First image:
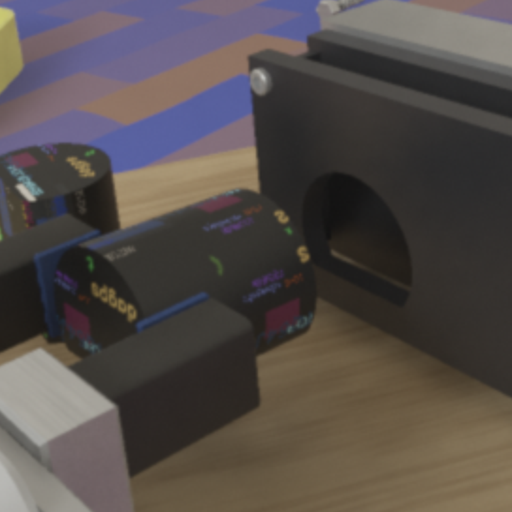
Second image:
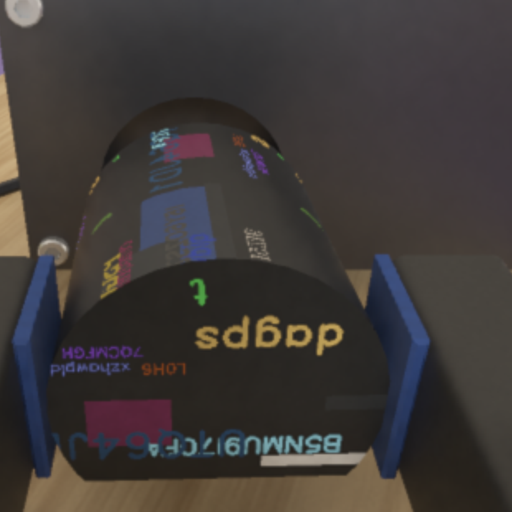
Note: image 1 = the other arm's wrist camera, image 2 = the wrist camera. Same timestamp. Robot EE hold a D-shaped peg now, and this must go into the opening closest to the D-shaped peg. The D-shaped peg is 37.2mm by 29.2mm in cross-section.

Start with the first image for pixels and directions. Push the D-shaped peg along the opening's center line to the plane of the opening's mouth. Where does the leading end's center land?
x=353, y=223
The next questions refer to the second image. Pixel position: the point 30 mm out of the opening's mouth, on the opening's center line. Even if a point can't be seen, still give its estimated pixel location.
x=196, y=268
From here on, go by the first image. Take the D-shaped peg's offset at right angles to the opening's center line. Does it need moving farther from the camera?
Yes.
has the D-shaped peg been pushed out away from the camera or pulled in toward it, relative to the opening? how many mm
pulled in toward the camera, 3.7 mm
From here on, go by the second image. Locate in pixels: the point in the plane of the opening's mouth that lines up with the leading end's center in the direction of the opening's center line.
x=193, y=159
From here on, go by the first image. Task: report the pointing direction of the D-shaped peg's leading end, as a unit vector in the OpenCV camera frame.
[0.77, -0.28, 0.57]
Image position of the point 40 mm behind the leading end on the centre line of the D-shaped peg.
x=112, y=329
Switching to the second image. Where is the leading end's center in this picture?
x=196, y=233
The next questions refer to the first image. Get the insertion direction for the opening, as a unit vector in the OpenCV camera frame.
[0.79, -0.33, 0.52]
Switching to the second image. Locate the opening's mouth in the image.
x=193, y=187
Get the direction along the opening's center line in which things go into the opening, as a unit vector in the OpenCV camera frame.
[0.01, -0.53, 0.85]
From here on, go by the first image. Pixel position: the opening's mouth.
x=354, y=246
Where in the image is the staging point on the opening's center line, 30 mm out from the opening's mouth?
x=258, y=292
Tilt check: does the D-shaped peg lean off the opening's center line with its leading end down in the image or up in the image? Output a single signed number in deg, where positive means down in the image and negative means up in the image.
2
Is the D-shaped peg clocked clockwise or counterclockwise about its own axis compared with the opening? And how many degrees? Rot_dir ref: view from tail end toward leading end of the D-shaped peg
0°
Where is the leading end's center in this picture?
x=259, y=267
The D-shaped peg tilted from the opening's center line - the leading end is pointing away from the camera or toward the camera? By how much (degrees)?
Away, 4°
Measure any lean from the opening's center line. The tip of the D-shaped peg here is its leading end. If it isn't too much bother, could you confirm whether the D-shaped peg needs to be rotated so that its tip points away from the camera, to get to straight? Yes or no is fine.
No
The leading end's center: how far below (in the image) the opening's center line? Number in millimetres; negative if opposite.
-5.0
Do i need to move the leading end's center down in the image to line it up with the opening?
Yes
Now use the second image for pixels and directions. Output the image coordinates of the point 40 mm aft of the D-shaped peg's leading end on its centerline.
x=216, y=394
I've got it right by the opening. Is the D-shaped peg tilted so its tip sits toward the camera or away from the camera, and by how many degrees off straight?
Tip away from the camera, 4°
